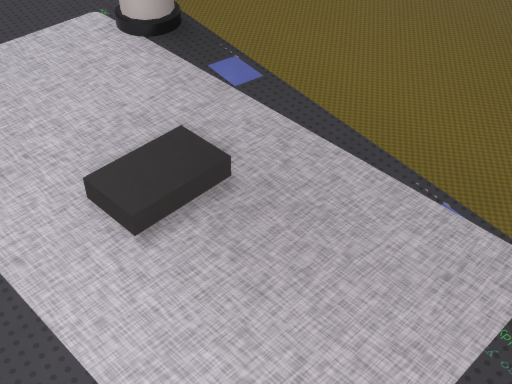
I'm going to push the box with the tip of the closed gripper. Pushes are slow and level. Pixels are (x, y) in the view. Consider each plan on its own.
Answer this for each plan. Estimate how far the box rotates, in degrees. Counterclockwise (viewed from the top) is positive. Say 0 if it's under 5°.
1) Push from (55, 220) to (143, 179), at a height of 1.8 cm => 0
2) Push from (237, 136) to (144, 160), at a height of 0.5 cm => 30
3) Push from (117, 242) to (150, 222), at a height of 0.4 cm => 10
